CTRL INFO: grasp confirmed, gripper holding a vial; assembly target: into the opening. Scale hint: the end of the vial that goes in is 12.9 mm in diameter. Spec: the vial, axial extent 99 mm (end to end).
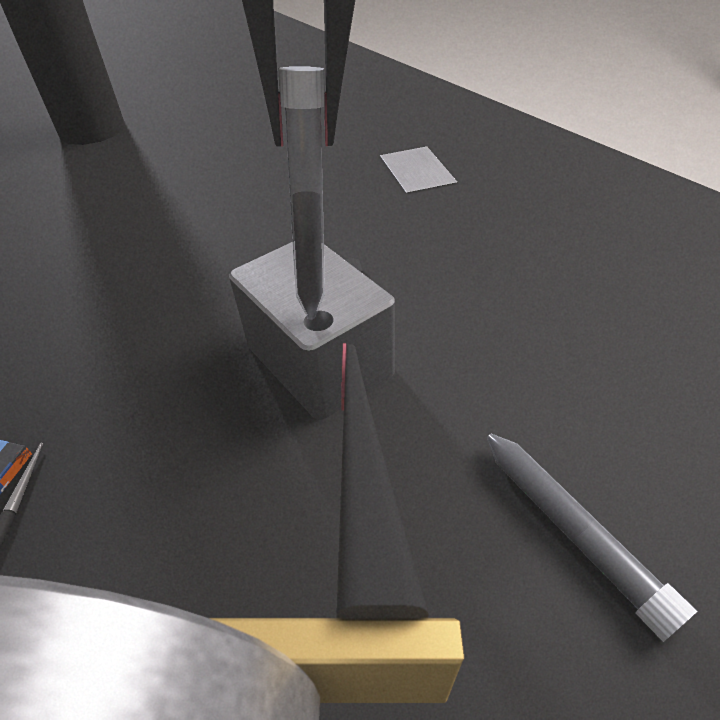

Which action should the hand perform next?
Tilt the vial's upper end 5° left and 13° toward the camera, pivoting on its leading end. Shift the vial 3.1 mm right. Then push it straight in.
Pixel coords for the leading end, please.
(311, 317)
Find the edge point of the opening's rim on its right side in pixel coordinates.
(333, 318)
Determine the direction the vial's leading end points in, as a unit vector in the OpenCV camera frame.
[-0.01, 0.84, 0.54]
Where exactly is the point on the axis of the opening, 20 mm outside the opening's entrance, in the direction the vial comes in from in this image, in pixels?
(313, 285)
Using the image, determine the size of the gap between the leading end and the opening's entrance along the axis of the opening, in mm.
2.0 mm
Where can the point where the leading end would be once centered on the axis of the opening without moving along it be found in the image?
(318, 317)
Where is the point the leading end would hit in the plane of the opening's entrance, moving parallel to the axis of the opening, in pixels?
(311, 321)
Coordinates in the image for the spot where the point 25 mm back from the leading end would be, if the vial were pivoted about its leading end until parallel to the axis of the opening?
(304, 273)
